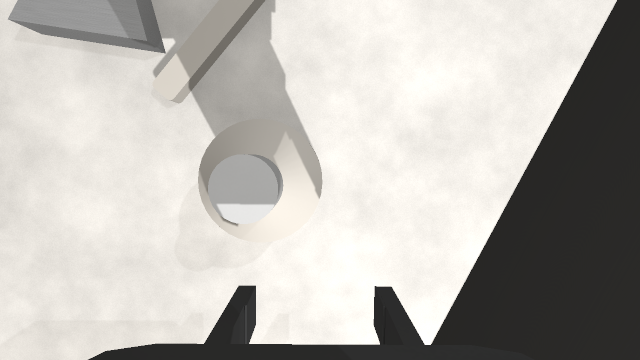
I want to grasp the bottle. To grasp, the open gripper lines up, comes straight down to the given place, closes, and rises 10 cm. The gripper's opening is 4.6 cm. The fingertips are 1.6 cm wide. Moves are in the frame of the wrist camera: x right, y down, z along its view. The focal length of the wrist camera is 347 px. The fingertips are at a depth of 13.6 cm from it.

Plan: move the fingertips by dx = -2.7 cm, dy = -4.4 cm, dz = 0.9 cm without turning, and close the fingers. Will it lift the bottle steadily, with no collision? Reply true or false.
true

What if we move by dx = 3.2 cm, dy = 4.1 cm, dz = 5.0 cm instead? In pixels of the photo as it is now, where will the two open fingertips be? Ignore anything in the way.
(333, 348) and (419, 349)

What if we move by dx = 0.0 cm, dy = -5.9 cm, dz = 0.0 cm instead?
(256, 153) and (373, 154)

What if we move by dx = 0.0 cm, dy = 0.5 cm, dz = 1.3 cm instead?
(261, 306) and (369, 306)

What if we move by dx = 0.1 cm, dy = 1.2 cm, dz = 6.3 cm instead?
(278, 286) and (358, 286)
